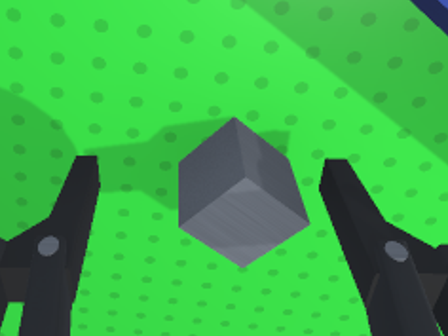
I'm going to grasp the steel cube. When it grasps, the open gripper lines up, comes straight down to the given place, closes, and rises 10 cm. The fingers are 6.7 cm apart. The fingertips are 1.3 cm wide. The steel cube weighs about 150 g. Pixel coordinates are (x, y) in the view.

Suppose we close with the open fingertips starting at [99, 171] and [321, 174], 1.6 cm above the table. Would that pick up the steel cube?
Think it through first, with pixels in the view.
Way in: clear.
The fingers overlap it by 1.1 cm from their tips.
They meet a corner or a slope.
That's too steep for friction to hold.
Answer: No
